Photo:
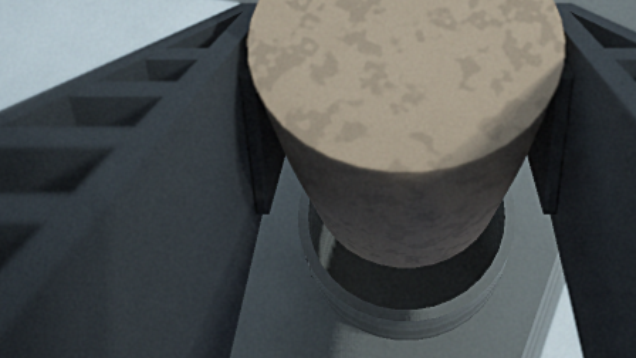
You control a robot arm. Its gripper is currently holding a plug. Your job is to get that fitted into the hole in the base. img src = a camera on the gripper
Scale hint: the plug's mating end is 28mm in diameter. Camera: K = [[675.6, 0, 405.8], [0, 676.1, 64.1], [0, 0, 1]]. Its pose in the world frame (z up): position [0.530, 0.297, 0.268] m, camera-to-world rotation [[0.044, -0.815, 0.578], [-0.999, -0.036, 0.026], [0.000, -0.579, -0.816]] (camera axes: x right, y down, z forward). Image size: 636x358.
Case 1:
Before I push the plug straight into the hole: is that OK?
Yes. It's lined up and straight, so push it straight in.
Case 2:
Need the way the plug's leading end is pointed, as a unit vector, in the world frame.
[0.00, 0.00, -1.00]
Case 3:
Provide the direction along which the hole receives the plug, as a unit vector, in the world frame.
[0.00, 0.00, -1.00]
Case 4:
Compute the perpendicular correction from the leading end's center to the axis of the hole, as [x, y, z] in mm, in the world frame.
[0.0, 0.0, 0.0]
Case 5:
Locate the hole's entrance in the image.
[406, 209]
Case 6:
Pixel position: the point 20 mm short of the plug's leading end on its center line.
[406, 91]
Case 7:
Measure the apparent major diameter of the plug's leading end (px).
187
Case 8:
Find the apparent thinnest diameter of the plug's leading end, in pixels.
170
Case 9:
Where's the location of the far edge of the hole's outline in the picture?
[406, 124]
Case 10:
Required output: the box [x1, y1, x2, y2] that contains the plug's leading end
[313, 96, 500, 267]
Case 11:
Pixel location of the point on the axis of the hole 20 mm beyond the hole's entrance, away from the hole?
[406, 142]
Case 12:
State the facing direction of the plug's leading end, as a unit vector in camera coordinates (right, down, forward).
[0.00, 0.58, 0.81]
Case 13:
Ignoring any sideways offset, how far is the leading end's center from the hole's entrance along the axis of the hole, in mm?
11 mm
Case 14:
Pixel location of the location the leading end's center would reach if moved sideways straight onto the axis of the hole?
[406, 175]
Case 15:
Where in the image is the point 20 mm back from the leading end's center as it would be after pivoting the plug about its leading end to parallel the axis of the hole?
[406, 91]
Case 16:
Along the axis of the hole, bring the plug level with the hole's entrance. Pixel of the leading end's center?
[406, 209]
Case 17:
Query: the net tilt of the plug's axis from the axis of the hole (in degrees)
0
